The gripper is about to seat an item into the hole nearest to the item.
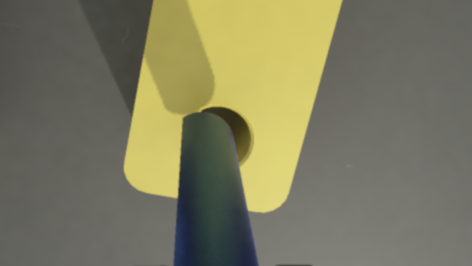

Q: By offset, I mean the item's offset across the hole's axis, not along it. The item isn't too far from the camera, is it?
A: No, it isn't.
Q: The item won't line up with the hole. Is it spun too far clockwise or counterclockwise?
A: It's spun 12° too far counterclockwise.
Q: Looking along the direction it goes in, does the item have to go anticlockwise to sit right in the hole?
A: No
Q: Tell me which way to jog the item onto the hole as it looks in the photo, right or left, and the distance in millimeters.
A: Right, 4.4 millimeters
